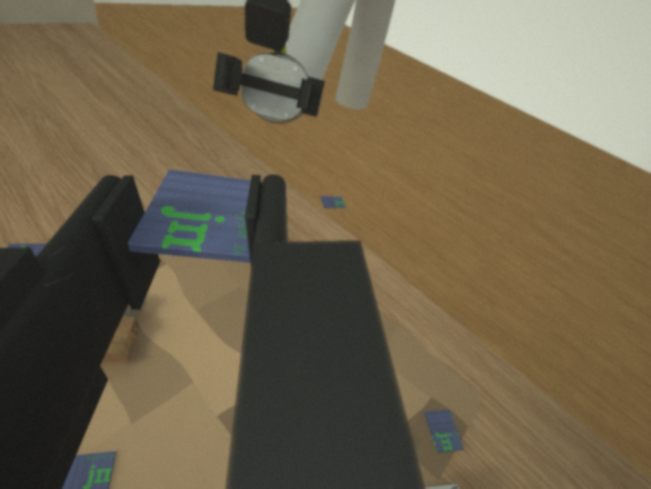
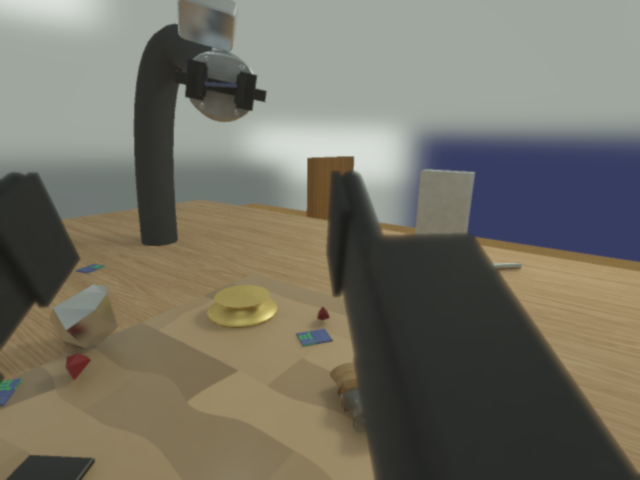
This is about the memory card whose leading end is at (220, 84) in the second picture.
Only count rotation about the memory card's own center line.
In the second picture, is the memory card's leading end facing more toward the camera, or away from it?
Toward
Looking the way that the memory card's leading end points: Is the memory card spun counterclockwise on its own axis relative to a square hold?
No
